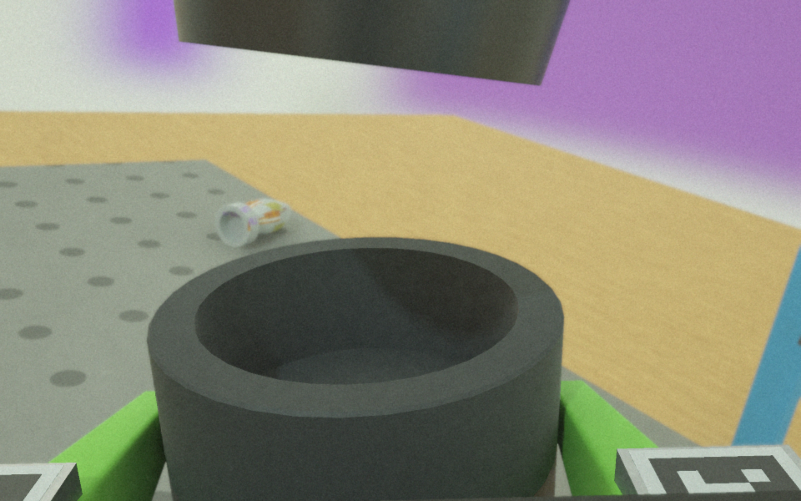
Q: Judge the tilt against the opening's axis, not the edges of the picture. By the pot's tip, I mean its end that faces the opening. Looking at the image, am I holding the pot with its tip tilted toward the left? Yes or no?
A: Yes

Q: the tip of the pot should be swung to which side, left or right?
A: right

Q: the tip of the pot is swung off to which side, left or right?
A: left

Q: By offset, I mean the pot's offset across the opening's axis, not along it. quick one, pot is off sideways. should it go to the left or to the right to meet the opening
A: to the left

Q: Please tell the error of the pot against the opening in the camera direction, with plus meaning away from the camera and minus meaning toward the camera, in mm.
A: -8 mm

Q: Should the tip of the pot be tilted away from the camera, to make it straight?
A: Yes

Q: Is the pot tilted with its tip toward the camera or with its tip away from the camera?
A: It's tilted 6° with its tip toward the camera.

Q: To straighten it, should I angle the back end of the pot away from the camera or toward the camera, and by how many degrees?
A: Toward the camera, 6 degrees
